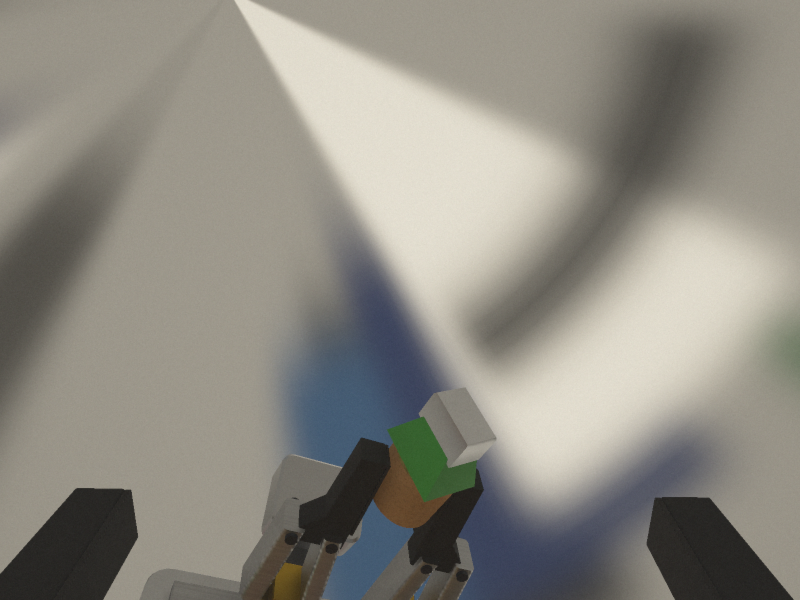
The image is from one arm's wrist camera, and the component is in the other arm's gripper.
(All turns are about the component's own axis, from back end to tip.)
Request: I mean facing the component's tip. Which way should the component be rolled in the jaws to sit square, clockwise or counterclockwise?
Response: Clockwise
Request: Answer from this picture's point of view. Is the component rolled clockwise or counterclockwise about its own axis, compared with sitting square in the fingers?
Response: Counterclockwise
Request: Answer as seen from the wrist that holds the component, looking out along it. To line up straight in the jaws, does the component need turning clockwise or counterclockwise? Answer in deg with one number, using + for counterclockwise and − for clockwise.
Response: 29
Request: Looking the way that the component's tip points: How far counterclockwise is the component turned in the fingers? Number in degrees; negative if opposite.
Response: -29
